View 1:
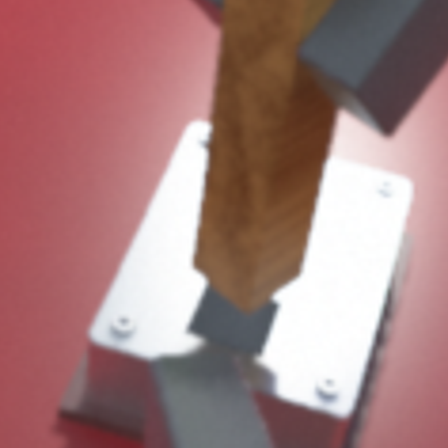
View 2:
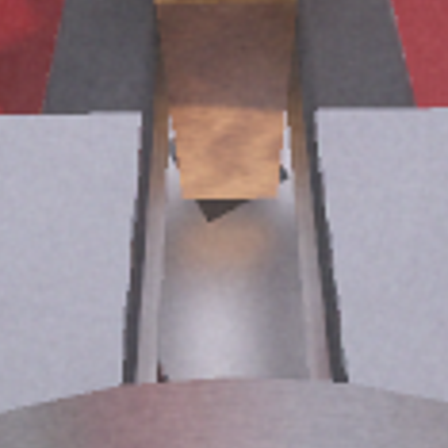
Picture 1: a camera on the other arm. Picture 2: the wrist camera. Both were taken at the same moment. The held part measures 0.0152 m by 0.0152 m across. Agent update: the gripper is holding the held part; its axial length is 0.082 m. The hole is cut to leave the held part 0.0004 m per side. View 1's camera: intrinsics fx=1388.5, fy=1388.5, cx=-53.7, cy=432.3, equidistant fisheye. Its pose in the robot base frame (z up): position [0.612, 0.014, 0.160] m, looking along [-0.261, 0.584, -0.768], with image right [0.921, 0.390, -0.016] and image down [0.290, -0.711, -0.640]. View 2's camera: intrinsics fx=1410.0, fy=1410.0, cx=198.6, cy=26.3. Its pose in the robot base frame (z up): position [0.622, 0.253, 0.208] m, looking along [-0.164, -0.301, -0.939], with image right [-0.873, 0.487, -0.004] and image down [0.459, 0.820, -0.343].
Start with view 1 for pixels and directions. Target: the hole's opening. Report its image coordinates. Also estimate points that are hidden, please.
[234, 317]
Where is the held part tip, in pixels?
[246, 274]
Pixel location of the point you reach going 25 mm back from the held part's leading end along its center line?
[264, 173]
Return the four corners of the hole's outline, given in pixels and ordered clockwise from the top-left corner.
[205, 279], [284, 301], [264, 358], [182, 333]
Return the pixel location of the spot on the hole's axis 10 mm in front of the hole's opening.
[241, 279]
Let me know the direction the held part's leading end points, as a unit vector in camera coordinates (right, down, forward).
[0.03, 0.61, 0.79]
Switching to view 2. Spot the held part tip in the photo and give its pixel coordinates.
[229, 154]
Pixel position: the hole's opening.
[226, 160]
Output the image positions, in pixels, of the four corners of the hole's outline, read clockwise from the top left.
[162, 142], [243, 99], [290, 177], [208, 223]
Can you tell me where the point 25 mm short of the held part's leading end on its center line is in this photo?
[228, 104]
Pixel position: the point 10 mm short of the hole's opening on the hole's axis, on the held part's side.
[227, 144]
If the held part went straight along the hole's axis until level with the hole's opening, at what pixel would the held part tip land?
[228, 169]
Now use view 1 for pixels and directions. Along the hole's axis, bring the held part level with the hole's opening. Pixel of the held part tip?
[238, 312]
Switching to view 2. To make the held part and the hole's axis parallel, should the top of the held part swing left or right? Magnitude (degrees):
1 degree right
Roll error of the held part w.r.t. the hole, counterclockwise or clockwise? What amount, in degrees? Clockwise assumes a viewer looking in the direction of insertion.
29 degrees clockwise
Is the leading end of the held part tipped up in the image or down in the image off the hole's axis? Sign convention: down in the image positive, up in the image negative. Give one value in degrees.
+2
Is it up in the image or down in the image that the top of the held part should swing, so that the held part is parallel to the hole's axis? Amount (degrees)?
2 degrees down
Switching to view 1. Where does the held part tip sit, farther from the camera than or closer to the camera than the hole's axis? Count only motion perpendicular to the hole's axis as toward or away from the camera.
Farther
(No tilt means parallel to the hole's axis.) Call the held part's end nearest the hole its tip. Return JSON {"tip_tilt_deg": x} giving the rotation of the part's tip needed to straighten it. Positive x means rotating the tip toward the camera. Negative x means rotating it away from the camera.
{"tip_tilt_deg": 2}
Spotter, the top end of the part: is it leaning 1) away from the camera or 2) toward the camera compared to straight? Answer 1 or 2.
2
